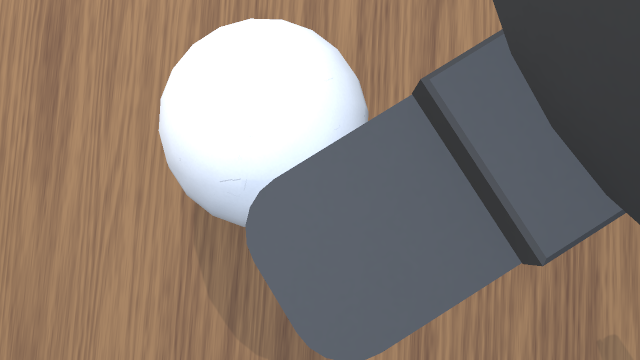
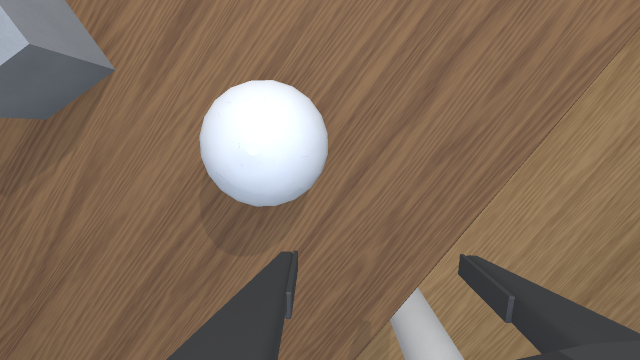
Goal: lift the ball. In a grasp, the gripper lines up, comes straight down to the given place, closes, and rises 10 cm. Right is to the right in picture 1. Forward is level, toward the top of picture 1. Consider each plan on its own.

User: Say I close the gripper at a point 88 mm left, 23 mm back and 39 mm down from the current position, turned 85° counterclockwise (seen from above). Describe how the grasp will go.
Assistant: A finger hits the ball on the way in.

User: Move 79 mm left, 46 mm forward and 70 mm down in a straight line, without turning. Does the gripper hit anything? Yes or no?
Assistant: Yes

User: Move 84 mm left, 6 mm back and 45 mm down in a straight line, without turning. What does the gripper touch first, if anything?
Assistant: The ball

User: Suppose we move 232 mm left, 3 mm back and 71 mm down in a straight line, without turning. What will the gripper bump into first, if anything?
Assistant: The ball
